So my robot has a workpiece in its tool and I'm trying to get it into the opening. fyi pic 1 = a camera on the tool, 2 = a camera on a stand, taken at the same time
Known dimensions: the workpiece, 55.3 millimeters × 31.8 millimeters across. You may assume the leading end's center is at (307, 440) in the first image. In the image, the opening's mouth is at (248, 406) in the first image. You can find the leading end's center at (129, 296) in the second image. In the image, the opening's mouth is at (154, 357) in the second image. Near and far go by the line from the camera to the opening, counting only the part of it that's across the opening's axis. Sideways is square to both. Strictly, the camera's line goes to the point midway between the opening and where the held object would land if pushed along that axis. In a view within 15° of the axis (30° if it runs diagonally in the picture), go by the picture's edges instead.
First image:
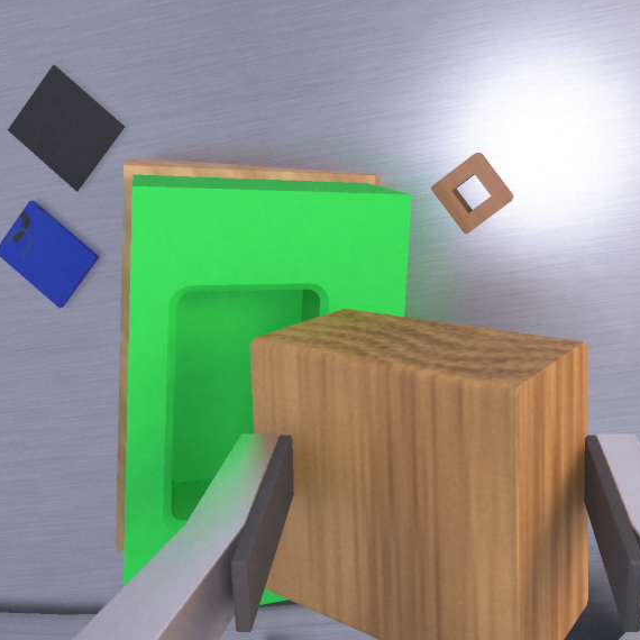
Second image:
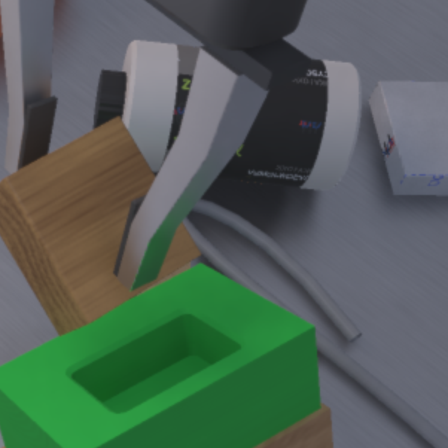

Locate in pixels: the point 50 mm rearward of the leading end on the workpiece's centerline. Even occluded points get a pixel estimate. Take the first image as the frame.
(501, 493)
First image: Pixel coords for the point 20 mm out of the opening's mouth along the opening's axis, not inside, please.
(260, 437)
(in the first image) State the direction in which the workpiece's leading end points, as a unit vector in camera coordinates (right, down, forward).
[-0.84, -0.03, 0.54]
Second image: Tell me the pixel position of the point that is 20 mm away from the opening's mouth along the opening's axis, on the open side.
(146, 315)
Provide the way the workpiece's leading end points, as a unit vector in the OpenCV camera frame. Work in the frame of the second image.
[0.51, 0.86, -0.01]
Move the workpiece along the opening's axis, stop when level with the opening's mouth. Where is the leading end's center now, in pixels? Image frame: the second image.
(139, 347)
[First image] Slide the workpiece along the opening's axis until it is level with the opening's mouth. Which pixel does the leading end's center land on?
(286, 402)
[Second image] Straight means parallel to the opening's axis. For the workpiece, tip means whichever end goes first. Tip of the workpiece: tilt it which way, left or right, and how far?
20° to the left
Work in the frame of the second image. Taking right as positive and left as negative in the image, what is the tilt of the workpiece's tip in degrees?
20°
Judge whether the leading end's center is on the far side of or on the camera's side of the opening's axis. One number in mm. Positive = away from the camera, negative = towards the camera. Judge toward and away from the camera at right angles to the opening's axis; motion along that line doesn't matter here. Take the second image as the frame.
8
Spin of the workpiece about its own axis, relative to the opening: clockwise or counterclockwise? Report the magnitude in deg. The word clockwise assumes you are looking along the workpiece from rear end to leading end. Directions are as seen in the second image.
Counterclockwise, 4°
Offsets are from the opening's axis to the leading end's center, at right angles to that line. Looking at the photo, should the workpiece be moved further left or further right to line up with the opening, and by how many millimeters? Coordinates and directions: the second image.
Further right, 5 mm
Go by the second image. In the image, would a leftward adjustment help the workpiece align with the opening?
No
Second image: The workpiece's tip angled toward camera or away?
toward
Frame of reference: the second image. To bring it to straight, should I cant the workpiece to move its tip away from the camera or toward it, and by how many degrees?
Tip away from the camera, 29°
